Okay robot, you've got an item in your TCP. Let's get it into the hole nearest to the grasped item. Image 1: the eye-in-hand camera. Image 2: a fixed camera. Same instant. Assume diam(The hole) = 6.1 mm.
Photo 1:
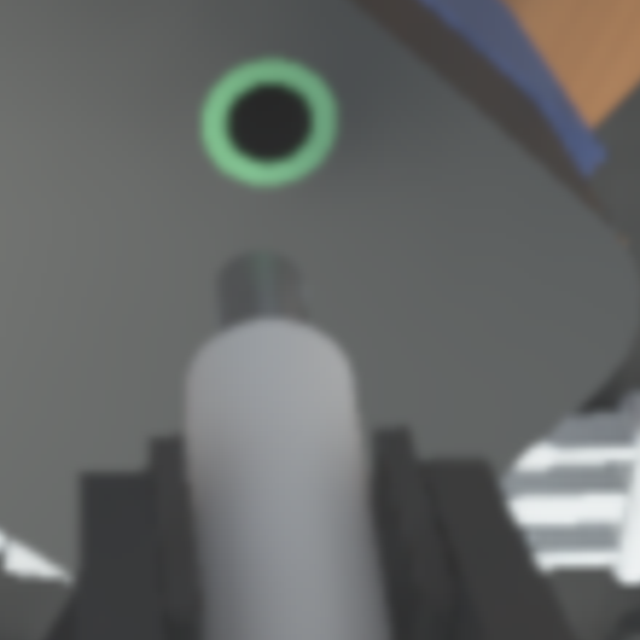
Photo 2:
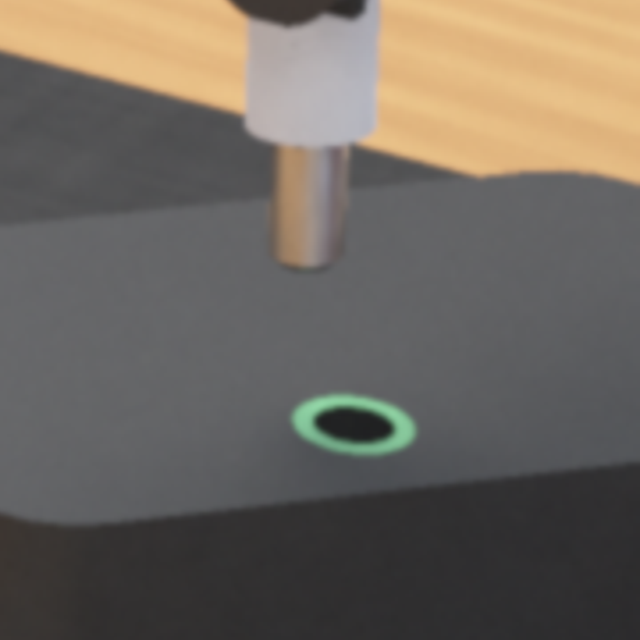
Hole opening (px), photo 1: [269, 123]
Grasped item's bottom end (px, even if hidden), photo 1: [258, 281]
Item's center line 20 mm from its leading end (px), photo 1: [278, 491]
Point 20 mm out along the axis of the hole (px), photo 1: [306, 262]
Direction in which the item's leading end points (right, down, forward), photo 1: [0.02, -0.62, 0.78]
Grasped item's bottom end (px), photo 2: [305, 262]
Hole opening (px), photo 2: [354, 425]
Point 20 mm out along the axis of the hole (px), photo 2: [383, 184]
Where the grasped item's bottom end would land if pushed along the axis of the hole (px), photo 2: [290, 394]
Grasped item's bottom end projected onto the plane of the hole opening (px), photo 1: [242, 203]
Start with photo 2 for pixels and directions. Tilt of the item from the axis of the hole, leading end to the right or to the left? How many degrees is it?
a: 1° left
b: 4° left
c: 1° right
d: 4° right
d
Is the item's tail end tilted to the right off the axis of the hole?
No
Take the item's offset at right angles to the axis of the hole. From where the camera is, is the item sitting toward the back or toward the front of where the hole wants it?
back
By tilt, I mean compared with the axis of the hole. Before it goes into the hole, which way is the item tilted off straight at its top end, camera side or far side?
Far side
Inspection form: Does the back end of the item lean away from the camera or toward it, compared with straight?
The back end leans 4° away from the camera.
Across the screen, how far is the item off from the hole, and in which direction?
4.8 mm to the left
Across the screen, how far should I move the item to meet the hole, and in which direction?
4.8 mm to the right
